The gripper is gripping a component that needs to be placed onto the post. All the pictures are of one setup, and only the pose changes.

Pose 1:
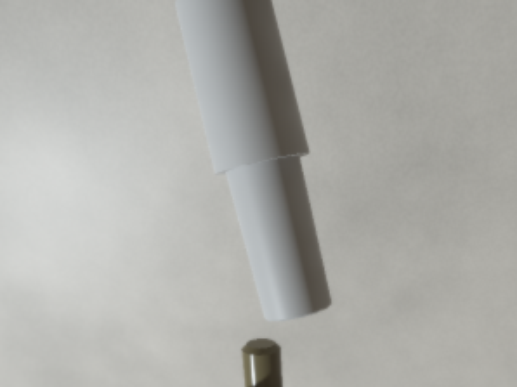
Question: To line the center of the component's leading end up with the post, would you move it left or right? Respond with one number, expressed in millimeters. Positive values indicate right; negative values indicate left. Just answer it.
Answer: -6.4
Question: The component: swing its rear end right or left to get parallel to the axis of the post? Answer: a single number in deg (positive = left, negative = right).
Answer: -11
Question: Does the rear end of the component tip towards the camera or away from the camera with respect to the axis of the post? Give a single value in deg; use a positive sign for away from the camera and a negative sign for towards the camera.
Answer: 7
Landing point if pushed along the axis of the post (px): (299, 339)

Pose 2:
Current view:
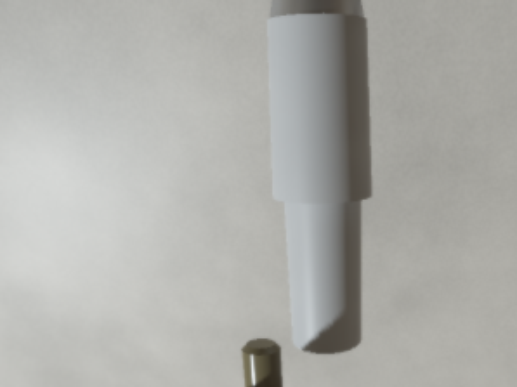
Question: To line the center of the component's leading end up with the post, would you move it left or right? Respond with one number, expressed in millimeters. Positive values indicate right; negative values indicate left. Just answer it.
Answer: -10.9
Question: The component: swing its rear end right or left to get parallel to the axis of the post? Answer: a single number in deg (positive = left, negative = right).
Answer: -1
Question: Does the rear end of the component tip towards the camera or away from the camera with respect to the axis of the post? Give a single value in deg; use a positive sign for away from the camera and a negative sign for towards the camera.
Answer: -1
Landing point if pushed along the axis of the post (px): (327, 343)

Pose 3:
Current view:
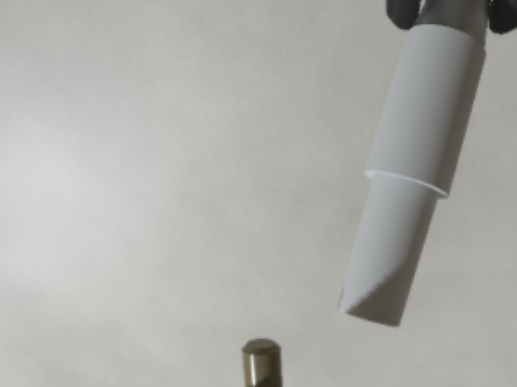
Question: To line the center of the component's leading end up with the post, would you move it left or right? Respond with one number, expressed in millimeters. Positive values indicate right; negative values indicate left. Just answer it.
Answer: -18.2
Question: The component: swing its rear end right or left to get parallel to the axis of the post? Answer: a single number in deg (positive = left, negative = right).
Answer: 16
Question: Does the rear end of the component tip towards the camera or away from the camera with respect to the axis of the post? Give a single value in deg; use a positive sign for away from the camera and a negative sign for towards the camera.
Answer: 12
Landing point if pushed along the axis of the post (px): (367, 329)

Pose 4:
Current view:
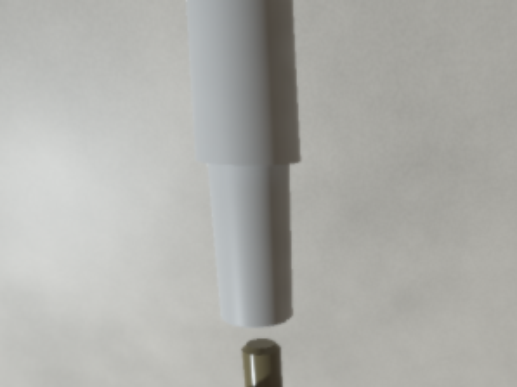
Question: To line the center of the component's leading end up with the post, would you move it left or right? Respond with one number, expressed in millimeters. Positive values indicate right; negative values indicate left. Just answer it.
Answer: 0.3
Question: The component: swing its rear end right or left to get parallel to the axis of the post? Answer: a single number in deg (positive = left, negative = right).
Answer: 1
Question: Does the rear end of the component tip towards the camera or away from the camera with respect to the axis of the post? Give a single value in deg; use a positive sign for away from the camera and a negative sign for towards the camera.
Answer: -2
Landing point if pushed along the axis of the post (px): (259, 347)

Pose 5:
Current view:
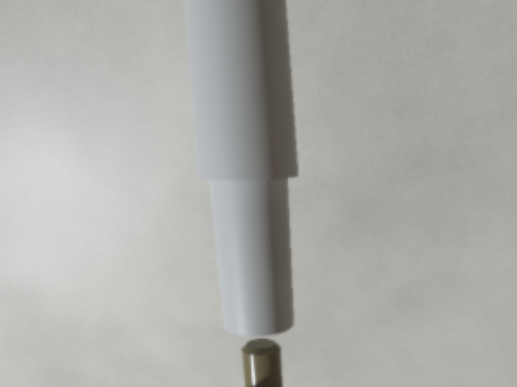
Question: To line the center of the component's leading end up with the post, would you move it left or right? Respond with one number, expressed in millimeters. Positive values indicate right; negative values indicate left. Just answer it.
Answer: 0.0
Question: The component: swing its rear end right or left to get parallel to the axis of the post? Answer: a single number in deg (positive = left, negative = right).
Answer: 0
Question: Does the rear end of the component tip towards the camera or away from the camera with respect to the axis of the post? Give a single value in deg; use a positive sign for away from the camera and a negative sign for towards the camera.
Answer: 0
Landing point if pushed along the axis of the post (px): (260, 343)

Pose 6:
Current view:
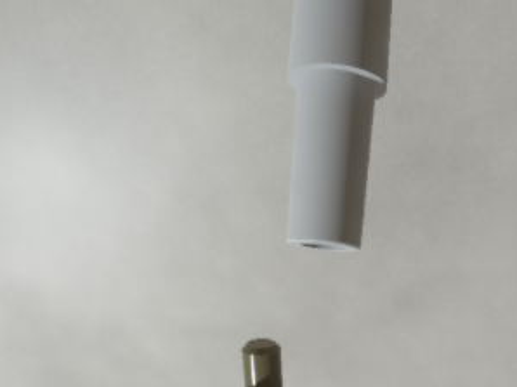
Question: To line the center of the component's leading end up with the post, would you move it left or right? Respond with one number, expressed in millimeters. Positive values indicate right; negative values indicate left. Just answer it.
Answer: -10.5
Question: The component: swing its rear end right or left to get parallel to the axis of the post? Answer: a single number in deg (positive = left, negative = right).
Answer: 7
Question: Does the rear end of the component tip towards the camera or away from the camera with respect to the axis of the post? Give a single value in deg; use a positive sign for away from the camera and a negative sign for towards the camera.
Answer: 16
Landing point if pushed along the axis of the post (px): (325, 344)
